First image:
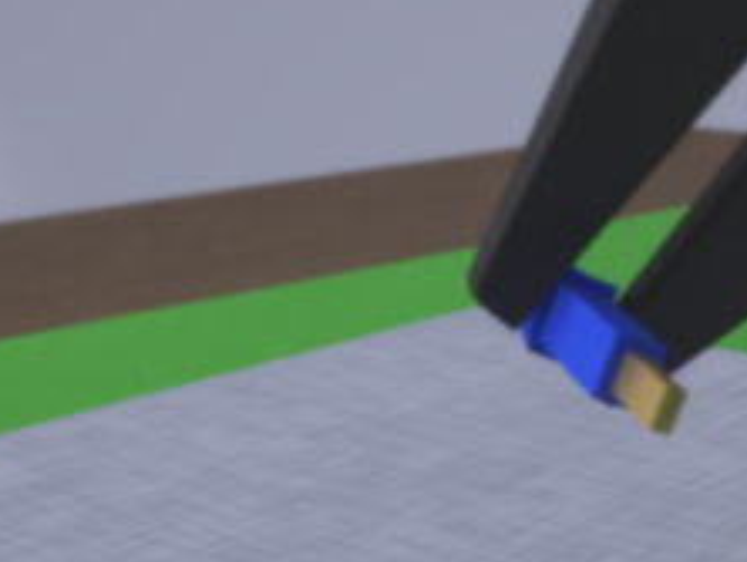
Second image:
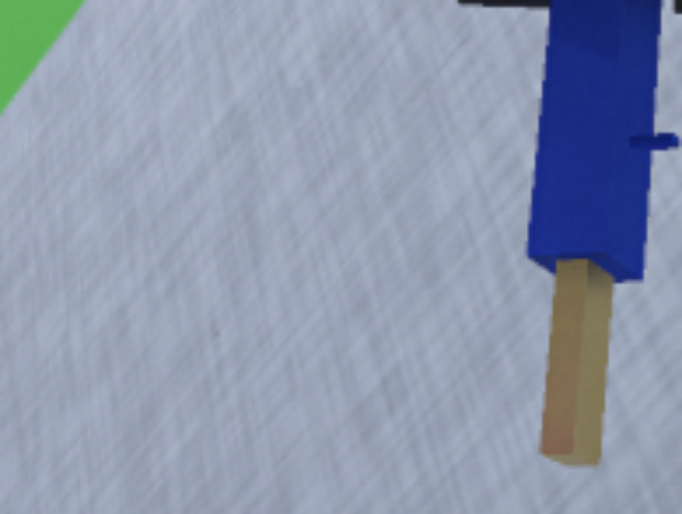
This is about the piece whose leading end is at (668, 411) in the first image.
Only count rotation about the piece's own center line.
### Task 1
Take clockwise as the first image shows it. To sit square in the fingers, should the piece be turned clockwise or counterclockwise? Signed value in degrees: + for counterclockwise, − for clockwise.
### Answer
-18
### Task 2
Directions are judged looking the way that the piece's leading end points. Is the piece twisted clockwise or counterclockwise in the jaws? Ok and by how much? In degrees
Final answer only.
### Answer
clockwise, 18°
